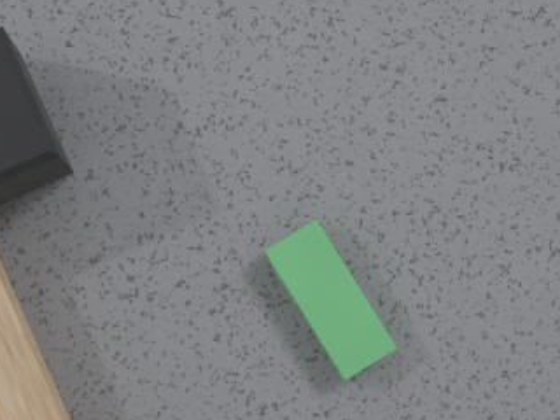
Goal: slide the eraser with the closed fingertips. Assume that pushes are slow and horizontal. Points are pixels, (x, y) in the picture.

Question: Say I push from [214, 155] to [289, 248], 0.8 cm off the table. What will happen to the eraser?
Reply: It slides along with almost no turn.
